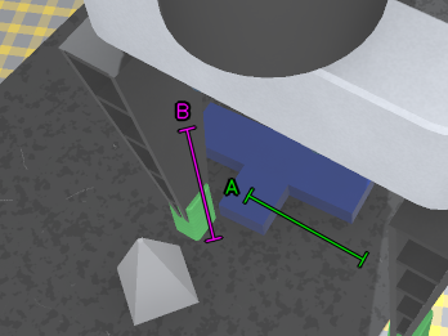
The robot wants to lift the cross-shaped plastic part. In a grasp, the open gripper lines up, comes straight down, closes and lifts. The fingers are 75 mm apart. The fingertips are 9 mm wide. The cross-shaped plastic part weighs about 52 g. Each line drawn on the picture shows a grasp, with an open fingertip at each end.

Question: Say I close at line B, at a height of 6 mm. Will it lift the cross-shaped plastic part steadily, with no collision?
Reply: No
